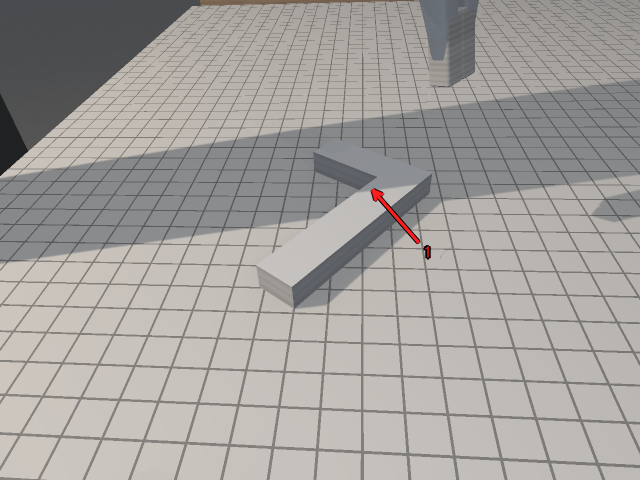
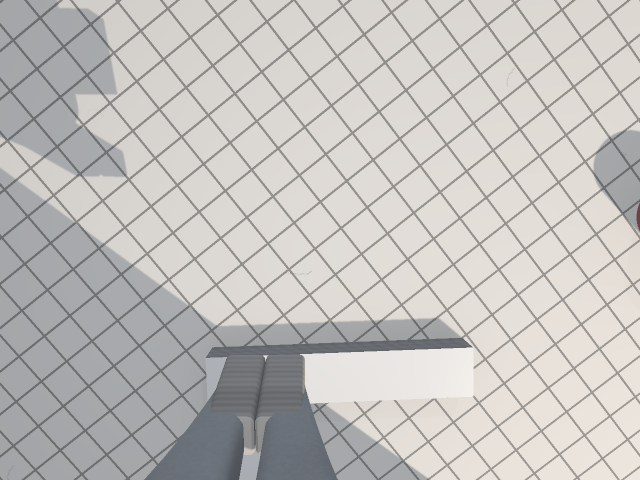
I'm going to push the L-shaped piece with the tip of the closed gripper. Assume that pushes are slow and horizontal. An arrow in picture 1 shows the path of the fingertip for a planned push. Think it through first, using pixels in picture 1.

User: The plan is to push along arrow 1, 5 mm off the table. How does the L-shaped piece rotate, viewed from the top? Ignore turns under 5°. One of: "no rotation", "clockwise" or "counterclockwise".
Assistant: Center of mass: (354, 205)
Path: (418, 241) to (373, 190)
Looking along the push, its line passes 14 mm right of the center of mass.
Pushing on the right turns it counterclockwise.
Answer: counterclockwise
